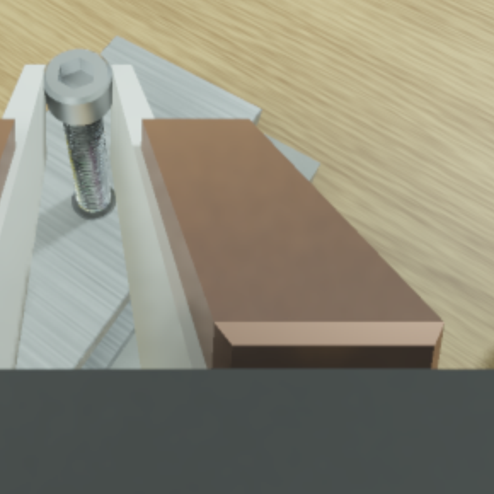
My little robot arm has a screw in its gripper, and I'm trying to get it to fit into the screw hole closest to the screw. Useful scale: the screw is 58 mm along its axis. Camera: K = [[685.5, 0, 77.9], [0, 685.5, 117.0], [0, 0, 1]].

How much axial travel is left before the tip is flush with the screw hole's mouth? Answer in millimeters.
1.2 mm

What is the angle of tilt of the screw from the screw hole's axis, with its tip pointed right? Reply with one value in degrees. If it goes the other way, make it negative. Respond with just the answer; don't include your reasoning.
1

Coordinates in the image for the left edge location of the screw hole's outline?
(75,201)

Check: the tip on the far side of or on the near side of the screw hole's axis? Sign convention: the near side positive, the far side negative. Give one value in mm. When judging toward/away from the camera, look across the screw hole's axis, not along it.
-0.1

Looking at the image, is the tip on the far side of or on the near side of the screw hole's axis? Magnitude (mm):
Far side, 0.1 mm

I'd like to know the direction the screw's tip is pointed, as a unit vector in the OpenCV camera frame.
[0.08, 0.56, 0.82]

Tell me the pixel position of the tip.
(93,197)

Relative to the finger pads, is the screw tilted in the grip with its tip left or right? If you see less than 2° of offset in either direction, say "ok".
Right

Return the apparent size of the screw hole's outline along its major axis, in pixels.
37 px

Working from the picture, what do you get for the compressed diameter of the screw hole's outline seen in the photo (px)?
33 px

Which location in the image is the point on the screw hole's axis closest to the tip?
(93,197)

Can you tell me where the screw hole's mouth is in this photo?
(93,199)

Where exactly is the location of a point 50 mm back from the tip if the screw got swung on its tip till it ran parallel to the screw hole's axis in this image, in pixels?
(81,94)
